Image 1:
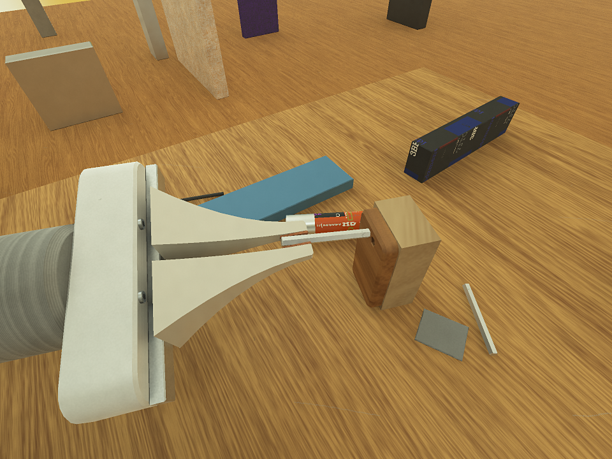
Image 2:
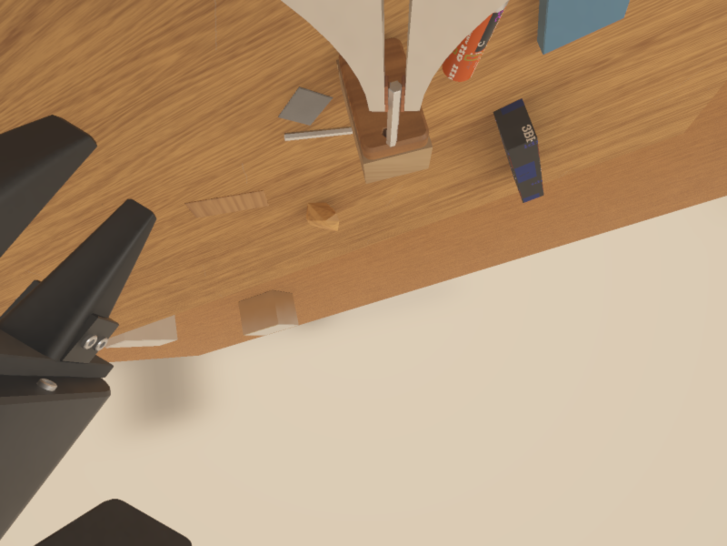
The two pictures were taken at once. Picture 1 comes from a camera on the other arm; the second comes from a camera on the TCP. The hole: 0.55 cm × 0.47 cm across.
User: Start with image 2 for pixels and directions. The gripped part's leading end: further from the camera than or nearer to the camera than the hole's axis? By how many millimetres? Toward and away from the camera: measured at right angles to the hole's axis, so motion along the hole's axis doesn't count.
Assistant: 7.5 mm nearer
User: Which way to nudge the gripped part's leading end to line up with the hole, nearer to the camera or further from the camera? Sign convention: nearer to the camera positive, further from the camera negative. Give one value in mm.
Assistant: -7.5
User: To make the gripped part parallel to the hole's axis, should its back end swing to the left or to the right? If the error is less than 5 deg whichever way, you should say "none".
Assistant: none
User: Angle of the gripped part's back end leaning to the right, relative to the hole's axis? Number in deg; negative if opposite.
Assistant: +1
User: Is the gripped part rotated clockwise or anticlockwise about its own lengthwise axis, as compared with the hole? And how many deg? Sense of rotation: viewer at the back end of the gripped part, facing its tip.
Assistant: 2 deg anticlockwise
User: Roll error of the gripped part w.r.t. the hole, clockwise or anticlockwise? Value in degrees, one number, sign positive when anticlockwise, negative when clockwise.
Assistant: +2
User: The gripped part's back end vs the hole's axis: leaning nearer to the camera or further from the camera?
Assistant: nearer
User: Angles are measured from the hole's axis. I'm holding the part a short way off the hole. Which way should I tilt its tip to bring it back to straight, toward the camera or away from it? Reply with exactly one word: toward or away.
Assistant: toward
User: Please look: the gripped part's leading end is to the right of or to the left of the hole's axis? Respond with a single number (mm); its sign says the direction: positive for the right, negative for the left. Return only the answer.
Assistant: +1.9
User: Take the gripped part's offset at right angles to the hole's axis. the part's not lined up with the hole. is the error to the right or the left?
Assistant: to the right
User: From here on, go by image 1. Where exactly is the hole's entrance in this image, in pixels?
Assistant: (372, 241)
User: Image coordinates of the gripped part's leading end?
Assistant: (368, 233)
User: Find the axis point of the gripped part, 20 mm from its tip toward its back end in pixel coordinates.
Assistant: (333, 236)
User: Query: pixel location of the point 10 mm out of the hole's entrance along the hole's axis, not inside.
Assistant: (355, 244)
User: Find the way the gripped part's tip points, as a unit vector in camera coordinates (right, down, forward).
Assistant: [0.96, -0.09, 0.27]
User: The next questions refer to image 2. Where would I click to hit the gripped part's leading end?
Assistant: (391, 142)
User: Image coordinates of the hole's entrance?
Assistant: (387, 132)
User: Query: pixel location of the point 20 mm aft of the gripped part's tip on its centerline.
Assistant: (392, 122)
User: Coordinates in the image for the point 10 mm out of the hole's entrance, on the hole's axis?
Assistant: (387, 119)
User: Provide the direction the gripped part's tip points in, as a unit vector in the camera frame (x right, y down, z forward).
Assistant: [0.04, 0.08, 1.00]
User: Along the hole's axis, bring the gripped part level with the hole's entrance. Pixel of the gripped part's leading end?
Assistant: (391, 145)
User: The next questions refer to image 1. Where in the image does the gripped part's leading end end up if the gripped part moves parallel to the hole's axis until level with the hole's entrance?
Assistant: (374, 231)
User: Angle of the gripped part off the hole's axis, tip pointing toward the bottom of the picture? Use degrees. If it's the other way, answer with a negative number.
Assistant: +5
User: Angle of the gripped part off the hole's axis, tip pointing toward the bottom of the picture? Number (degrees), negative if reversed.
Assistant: +5
